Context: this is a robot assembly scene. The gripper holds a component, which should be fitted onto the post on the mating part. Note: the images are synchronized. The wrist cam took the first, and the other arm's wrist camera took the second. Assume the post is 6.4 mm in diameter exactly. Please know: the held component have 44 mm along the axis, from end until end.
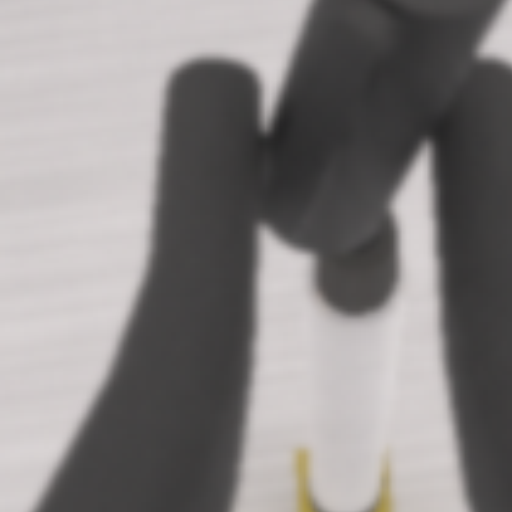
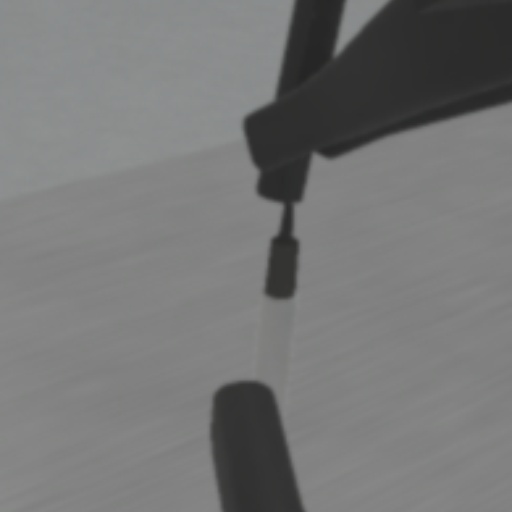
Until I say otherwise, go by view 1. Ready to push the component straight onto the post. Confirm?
Not yet. Swing the component's back end 8° left, pivoting on its bottom. Move the component 3 mm right. Then push it straight on.
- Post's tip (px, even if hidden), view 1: [359, 198]
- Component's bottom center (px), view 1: [319, 187]
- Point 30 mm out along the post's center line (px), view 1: [368, 40]
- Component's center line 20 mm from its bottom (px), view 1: [365, 87]
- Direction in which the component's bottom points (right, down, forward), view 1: [-0.13, 0.43, 0.89]
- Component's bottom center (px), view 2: [278, 196]
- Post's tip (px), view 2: [288, 204]
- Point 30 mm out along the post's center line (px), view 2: [304, 58]
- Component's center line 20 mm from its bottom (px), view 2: [299, 99]
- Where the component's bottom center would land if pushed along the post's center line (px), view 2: [277, 206]
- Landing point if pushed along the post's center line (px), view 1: [319, 196]
